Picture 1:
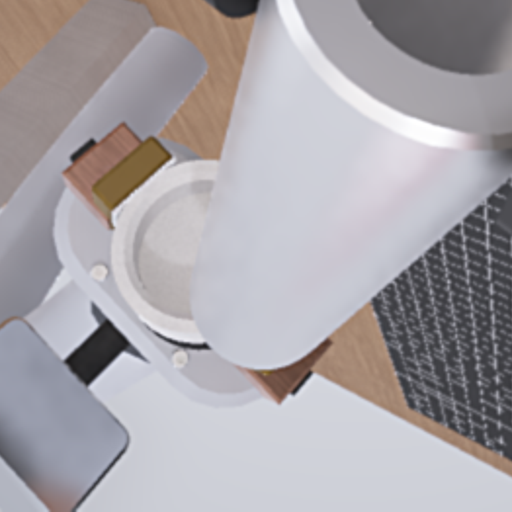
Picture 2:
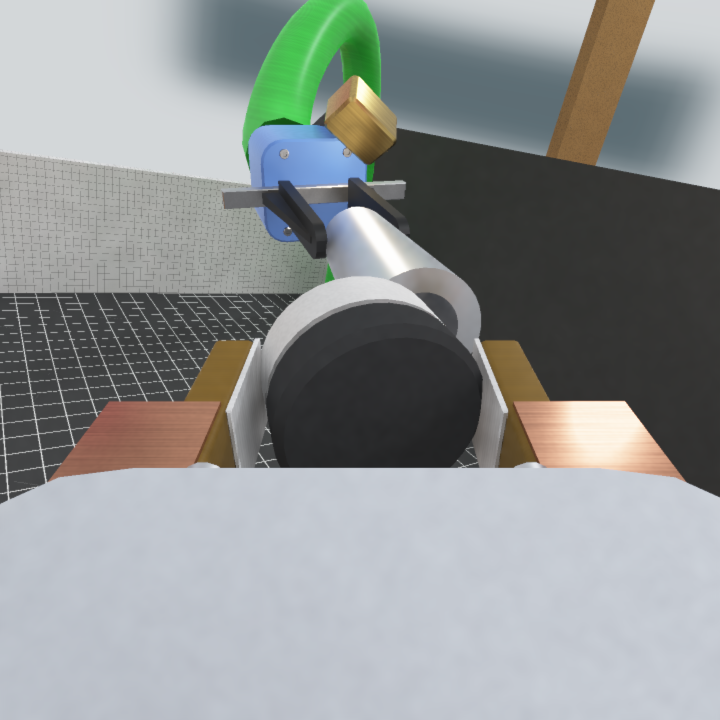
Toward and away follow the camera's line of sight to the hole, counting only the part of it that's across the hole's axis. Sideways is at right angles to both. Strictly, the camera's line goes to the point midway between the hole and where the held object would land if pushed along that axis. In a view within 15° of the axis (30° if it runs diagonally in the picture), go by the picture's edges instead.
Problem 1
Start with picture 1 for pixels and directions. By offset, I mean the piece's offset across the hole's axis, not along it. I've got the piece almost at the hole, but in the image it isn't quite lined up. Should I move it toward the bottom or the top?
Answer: top
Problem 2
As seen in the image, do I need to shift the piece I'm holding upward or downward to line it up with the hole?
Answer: upward
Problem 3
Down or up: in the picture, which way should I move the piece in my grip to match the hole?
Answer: up
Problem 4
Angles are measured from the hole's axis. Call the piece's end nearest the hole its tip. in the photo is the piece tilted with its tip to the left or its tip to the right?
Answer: left
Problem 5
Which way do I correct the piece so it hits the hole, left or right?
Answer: left
